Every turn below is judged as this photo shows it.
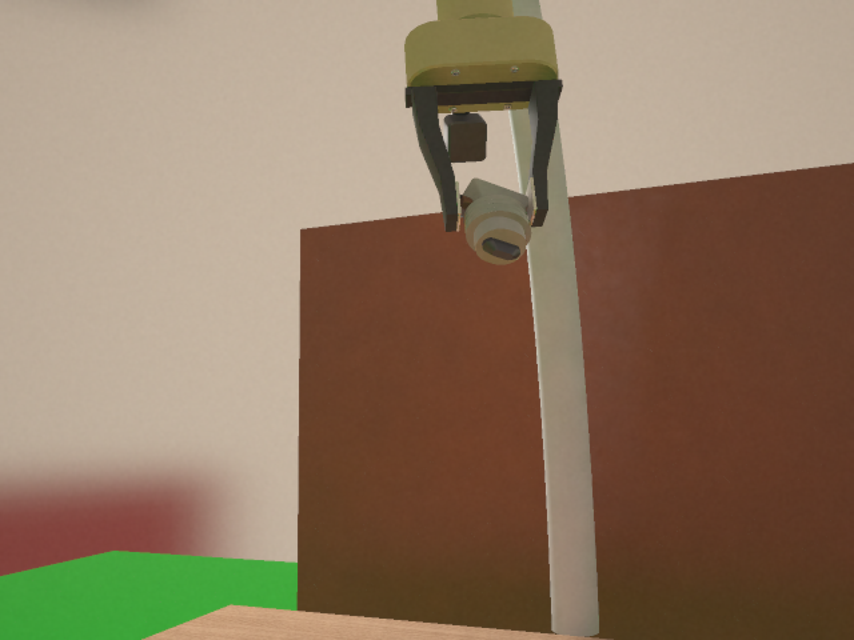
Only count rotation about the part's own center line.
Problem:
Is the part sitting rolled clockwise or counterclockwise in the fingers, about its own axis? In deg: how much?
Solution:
27 degrees clockwise
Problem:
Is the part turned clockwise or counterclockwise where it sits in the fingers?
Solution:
Clockwise
